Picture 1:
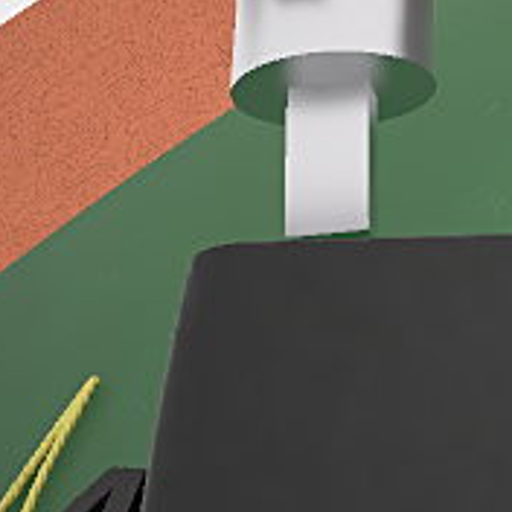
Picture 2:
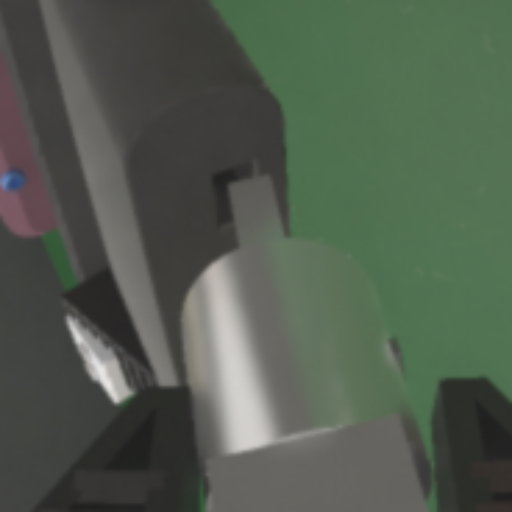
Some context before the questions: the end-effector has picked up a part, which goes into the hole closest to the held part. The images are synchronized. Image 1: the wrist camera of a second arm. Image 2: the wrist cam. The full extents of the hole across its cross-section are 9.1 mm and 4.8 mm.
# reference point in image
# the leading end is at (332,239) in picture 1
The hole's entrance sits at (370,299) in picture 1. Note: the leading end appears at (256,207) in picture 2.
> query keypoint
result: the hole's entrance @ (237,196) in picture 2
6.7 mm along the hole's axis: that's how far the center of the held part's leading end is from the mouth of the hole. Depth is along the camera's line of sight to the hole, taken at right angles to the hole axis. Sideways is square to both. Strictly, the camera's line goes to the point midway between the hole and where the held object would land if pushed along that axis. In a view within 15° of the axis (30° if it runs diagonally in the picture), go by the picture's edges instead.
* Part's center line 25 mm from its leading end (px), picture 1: (334,23)
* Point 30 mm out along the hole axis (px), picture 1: (412,60)
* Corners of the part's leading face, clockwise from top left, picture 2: (229,183), (268,174), (282,229), (244,238)
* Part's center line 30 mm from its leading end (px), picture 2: (307,441)
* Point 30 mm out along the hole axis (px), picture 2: (354,402)
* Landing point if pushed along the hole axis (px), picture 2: (232,166)
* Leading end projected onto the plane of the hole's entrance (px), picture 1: (321,299)

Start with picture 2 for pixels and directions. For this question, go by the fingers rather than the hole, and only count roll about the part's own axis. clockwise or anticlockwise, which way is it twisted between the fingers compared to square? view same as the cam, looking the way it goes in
anticlockwise

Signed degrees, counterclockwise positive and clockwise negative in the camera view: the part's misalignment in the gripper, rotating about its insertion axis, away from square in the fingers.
7°

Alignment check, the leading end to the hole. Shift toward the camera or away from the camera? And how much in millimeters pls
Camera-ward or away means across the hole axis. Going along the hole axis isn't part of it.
Away, 5.0 mm

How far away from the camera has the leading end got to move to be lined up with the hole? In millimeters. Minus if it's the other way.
+5.0

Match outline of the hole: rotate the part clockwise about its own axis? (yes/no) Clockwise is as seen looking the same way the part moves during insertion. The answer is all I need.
Yes

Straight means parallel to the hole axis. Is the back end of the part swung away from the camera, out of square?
No

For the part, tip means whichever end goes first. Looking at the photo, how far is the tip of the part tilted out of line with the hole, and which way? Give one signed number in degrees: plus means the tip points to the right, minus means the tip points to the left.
12°

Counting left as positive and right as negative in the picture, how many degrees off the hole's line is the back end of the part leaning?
12°
